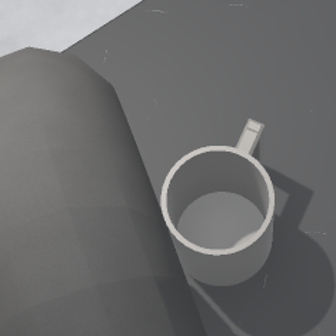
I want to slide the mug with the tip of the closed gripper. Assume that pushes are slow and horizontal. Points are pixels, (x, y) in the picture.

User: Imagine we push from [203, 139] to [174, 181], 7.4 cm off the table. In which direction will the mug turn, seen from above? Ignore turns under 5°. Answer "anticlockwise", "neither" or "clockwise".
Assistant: anticlockwise
